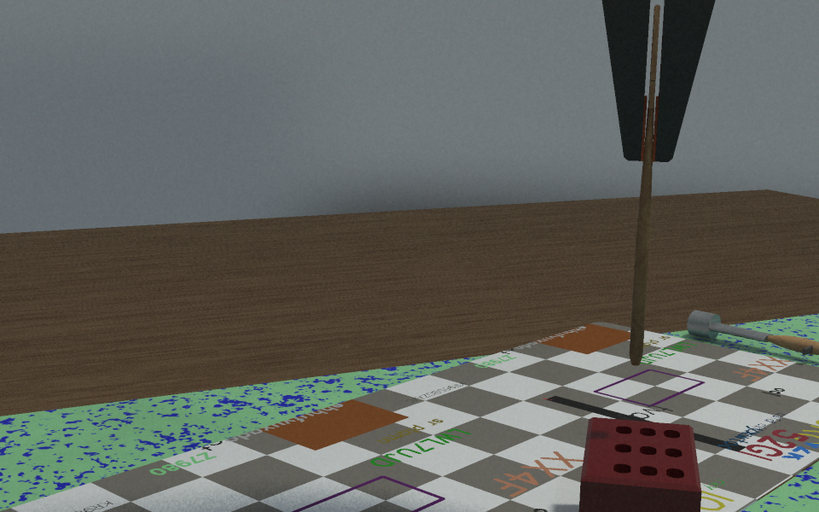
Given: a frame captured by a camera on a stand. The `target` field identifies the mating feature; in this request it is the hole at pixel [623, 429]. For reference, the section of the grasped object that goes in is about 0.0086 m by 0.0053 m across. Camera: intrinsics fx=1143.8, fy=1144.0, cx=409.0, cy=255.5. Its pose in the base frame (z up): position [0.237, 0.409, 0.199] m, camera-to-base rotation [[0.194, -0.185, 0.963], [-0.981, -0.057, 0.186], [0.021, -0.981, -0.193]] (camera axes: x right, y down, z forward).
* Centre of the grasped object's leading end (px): (635, 363)
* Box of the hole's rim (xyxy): [615, 426, 631, 433]
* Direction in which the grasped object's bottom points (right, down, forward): [-0.02, 0.98, 0.19]
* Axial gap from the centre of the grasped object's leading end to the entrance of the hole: 29.9 mm
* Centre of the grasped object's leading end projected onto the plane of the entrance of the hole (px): (631, 434)
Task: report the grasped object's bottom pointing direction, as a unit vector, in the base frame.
[0.00, 0.00, -1.00]
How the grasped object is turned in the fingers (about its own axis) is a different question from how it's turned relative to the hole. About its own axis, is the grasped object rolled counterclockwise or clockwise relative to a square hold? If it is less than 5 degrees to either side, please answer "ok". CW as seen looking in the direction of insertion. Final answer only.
ok
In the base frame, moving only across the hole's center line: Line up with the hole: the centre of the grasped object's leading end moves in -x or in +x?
+x
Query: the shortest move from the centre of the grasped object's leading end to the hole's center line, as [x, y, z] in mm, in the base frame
[5.1, 3.0, 0.0]
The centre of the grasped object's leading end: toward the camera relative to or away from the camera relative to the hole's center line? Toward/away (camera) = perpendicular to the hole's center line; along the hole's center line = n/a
Toward
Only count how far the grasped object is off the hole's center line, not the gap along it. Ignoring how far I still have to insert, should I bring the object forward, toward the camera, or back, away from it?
I should bring it back.
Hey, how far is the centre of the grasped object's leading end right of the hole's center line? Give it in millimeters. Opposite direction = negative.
3.0
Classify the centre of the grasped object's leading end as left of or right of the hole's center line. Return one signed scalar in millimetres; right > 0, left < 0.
3.0
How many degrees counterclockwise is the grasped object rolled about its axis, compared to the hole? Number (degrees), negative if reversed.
0
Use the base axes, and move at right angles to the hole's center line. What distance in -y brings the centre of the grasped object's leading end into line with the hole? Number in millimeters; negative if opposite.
-3.0
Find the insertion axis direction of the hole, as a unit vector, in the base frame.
[0.00, 0.00, -1.00]
